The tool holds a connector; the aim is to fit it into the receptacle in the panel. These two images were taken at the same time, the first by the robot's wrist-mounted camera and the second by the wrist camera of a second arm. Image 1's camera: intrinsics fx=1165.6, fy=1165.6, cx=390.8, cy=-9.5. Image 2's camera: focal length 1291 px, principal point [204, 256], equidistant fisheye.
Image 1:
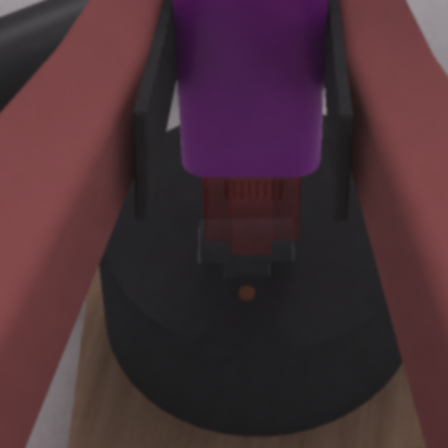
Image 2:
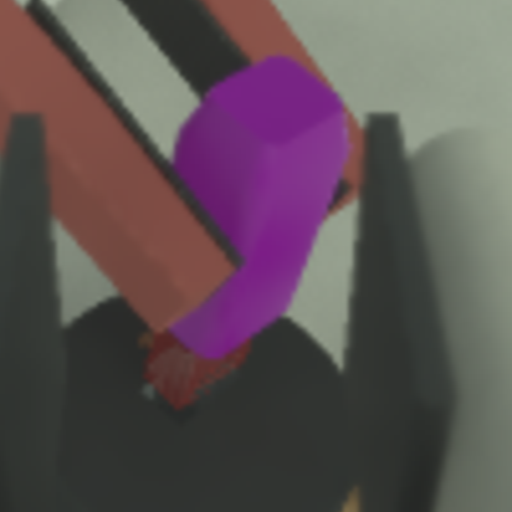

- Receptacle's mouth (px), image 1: [246, 240]
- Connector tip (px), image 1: [252, 221]
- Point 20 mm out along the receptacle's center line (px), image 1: [246, 128]
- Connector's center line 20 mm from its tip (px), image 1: [252, 108]
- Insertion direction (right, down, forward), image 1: [-0.08, 0.79, 0.60]
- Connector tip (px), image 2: [193, 370]
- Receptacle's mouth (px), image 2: [192, 382]
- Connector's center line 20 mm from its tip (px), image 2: [223, 273]
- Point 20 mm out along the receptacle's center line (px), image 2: [222, 290]
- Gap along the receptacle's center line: 3.5 mm
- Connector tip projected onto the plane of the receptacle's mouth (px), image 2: [188, 385]
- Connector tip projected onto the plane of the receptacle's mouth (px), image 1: [252, 239]

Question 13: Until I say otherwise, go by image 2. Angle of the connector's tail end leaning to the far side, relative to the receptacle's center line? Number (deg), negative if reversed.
1

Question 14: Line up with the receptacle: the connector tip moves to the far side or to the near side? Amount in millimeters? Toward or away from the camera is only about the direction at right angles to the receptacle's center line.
0.7 mm to the far side

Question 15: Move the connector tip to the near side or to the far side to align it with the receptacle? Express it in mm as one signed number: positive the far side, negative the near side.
0.7

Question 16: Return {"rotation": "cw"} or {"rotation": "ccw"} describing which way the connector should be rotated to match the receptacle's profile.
{"rotation": "ccw"}

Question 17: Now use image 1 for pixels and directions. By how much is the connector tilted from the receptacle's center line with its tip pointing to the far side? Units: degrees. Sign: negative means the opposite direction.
1
